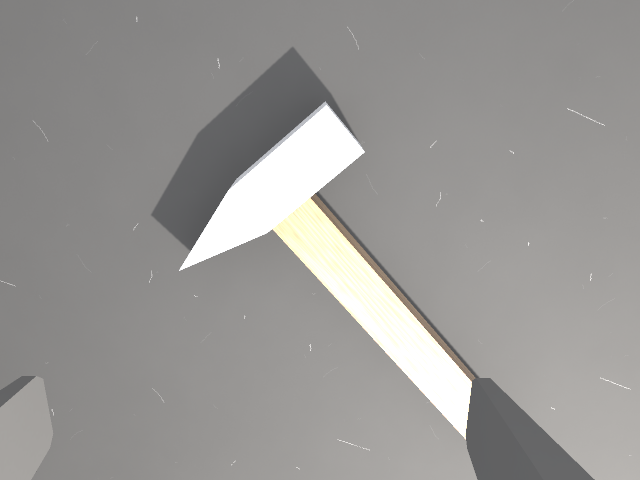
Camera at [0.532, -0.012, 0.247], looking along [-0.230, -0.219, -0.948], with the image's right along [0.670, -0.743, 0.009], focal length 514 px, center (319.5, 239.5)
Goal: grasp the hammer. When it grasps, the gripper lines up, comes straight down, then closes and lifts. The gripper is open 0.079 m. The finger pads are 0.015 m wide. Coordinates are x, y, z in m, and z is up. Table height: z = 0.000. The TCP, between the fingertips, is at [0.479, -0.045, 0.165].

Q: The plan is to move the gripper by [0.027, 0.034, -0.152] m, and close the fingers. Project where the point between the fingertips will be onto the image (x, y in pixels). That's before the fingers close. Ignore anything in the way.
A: [275, 111]

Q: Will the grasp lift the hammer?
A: No.
